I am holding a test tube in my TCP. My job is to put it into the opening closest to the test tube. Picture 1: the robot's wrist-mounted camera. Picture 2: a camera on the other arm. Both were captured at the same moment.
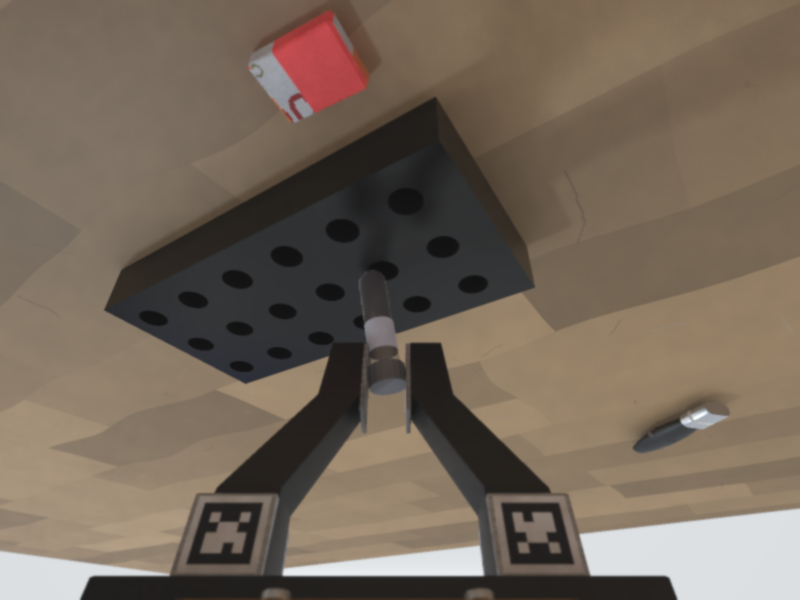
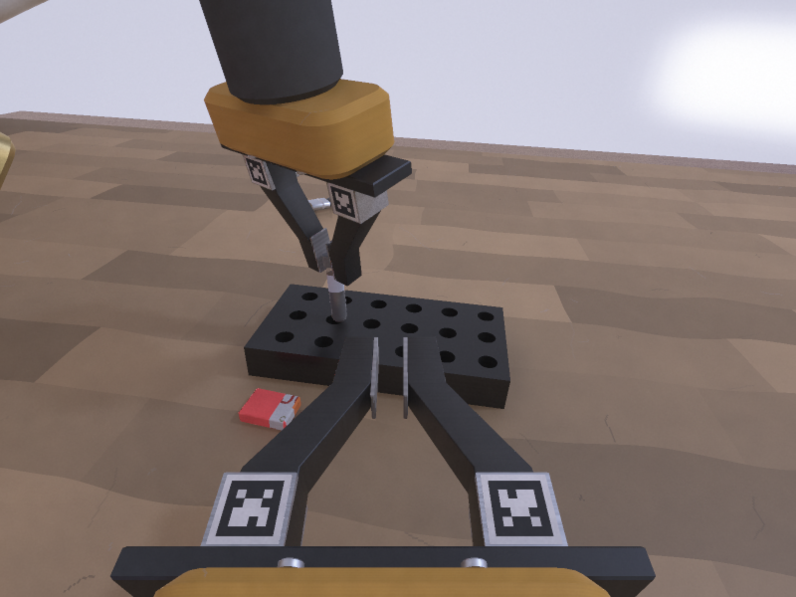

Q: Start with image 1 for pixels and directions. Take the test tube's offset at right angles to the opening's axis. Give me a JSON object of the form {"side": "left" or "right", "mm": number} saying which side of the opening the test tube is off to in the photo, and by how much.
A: {"side": "left", "mm": 4.0}
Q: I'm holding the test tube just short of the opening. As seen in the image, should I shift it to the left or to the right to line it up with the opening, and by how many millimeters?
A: To the right, 4.0 mm
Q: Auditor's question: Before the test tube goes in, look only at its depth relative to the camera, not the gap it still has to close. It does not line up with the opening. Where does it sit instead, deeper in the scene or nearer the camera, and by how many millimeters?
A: Deeper in the scene, 0.9 mm
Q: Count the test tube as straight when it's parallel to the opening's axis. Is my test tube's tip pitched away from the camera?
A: No.
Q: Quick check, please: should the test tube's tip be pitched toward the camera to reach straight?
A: No
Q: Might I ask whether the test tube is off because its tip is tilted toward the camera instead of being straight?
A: Yes
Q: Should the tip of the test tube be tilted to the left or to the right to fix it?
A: The tip should be tilted to the right.
